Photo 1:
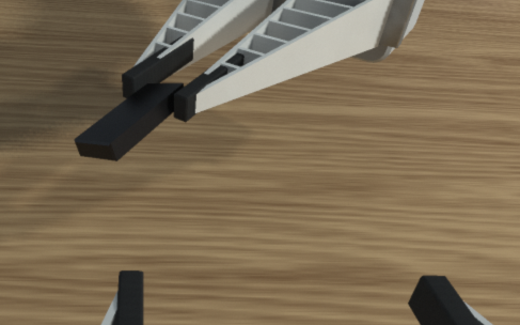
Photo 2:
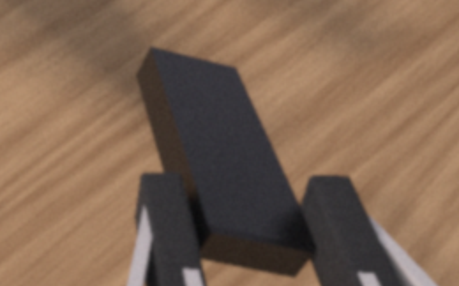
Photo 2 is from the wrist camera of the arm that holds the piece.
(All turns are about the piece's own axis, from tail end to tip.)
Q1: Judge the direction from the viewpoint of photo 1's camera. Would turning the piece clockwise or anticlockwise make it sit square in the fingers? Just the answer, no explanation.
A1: clockwise
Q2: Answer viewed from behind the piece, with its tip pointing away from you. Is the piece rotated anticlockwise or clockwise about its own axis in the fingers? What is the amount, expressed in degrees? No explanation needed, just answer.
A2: clockwise, 17 deg
